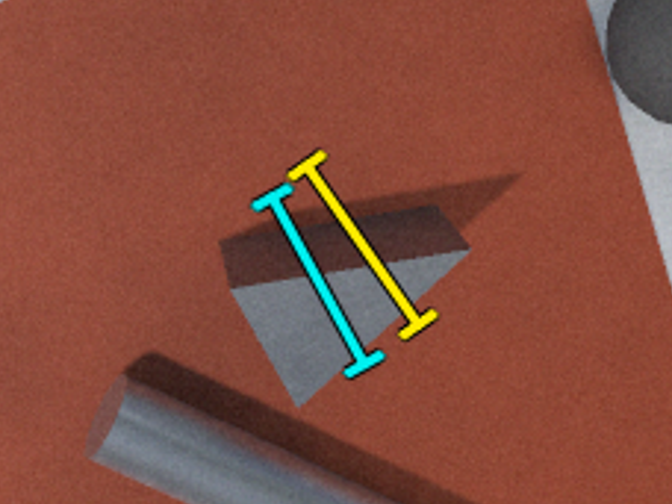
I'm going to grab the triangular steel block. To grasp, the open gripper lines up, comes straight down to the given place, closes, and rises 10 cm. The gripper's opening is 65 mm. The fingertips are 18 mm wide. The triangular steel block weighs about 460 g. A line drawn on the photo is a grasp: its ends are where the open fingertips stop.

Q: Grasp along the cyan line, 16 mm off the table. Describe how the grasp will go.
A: It's held firmly, and lifts cleanly.
